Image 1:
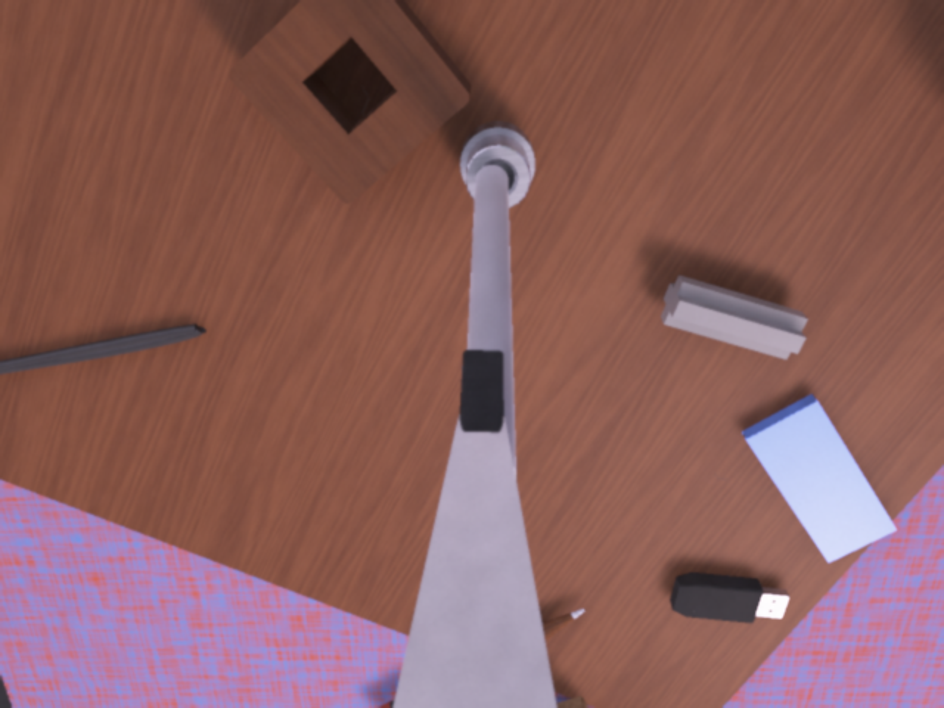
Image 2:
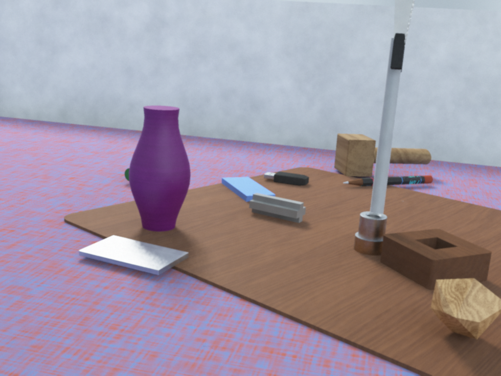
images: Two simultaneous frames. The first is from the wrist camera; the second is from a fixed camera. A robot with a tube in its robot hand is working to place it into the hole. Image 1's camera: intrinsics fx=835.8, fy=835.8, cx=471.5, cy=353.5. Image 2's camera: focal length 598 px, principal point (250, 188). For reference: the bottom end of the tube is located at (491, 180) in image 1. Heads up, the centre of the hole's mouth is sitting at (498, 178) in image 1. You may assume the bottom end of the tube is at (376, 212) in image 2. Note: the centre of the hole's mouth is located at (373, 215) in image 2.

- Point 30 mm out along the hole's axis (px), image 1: (498, 207)
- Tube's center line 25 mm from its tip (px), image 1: (491, 218)
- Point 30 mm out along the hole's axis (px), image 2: (378, 175)
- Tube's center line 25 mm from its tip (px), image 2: (380, 178)
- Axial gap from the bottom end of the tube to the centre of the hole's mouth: 2 mm
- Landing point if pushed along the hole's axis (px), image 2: (376, 215)
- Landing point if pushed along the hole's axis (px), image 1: (491, 178)
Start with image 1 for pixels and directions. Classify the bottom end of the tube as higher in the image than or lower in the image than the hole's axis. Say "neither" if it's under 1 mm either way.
neither
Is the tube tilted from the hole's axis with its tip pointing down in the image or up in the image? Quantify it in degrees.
9 degrees up
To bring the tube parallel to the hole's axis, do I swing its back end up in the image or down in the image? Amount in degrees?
9 degrees up
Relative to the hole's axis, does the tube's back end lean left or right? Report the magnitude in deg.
0 degrees
